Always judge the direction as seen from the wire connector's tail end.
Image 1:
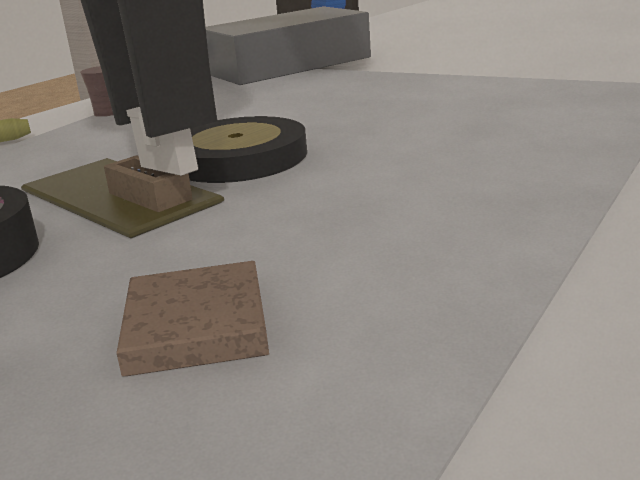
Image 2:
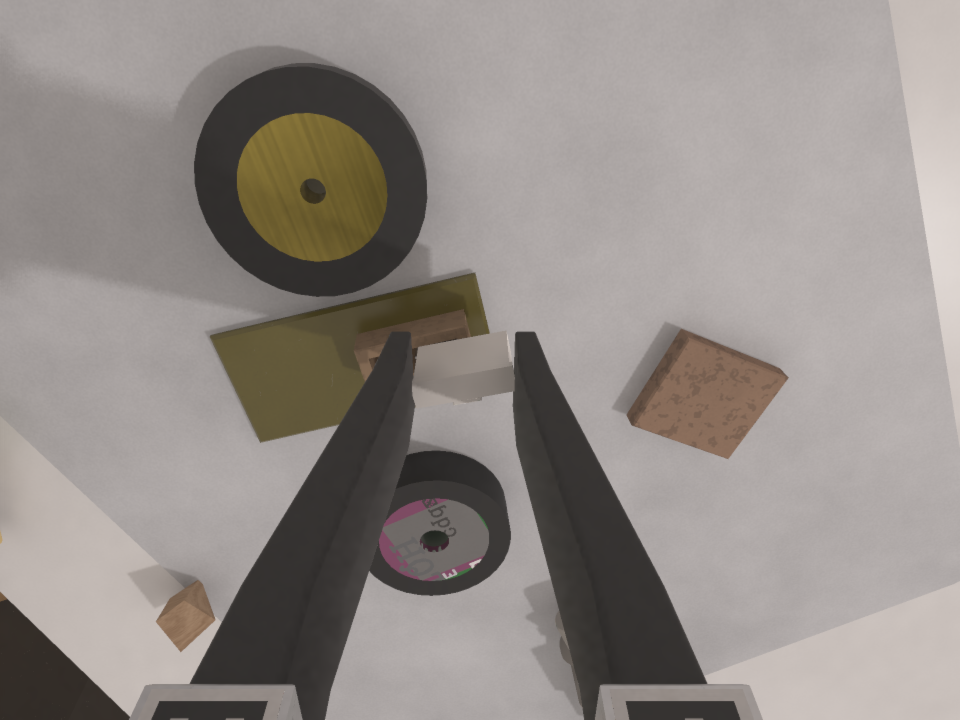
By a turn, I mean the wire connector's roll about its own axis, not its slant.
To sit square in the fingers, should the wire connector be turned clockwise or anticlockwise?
clockwise
